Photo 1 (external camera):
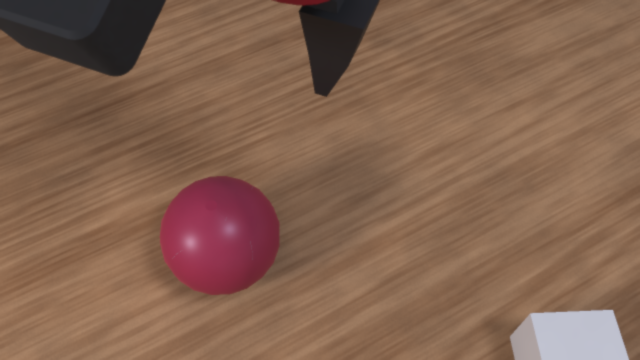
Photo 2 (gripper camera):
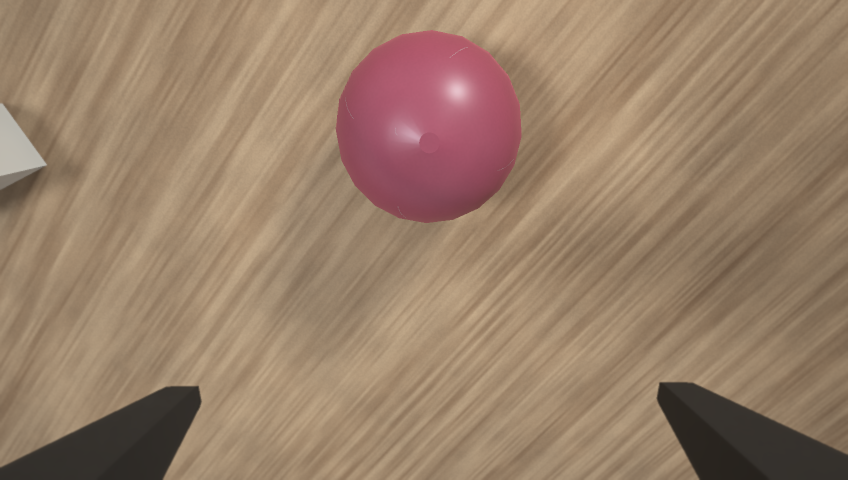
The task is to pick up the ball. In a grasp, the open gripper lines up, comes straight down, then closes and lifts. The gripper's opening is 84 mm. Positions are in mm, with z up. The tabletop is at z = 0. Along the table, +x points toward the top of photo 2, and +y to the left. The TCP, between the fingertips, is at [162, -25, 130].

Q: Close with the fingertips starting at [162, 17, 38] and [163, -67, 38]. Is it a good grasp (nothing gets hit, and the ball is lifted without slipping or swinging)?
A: No.
